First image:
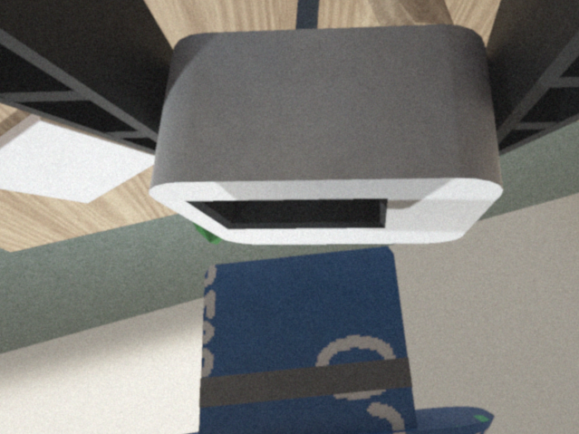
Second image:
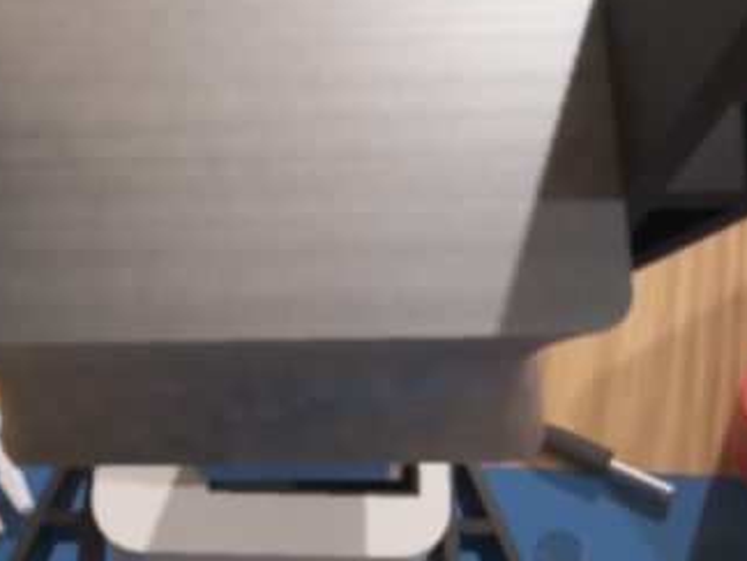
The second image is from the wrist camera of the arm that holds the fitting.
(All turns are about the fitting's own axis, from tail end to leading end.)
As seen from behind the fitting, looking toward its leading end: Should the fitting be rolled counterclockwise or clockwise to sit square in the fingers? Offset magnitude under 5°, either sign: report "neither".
neither
